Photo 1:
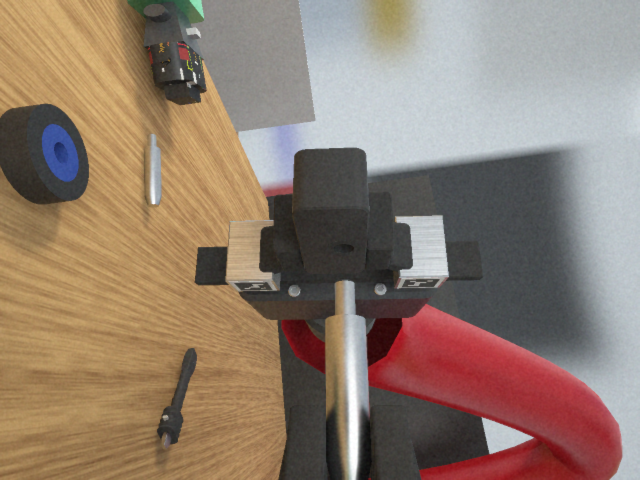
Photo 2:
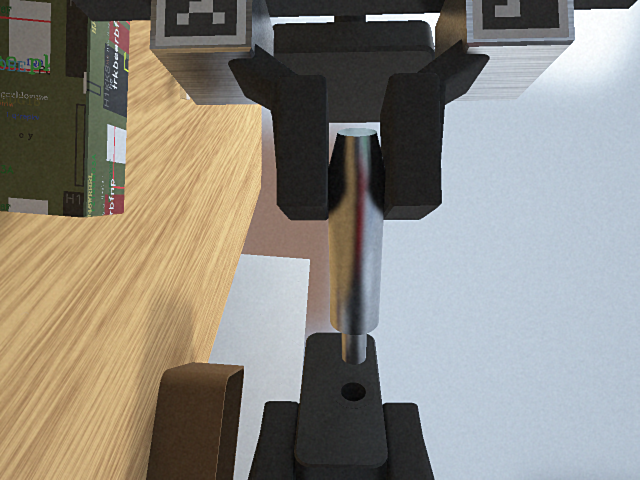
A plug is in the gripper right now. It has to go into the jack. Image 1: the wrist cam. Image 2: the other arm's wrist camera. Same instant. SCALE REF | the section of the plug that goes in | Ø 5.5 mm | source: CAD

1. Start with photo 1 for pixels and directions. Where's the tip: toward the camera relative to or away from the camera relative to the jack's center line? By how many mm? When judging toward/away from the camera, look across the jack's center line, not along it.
0.0 mm
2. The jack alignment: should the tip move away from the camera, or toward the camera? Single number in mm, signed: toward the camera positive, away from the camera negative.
0.0
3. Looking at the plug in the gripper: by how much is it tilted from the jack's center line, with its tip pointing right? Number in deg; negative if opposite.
0
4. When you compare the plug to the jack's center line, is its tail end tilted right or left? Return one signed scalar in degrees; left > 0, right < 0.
0
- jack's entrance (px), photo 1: [343, 248]
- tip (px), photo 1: [344, 281]
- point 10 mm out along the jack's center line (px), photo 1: [344, 281]
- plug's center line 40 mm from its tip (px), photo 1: [348, 440]
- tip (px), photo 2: [353, 359]
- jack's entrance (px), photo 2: [353, 391]
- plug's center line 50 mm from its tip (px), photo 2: [356, 140]
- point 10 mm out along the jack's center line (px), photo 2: [353, 359]
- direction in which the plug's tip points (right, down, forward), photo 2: [0.02, 0.90, 0.44]
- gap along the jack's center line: 10.0 mm
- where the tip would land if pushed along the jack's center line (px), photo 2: [353, 391]
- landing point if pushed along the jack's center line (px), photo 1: [343, 248]
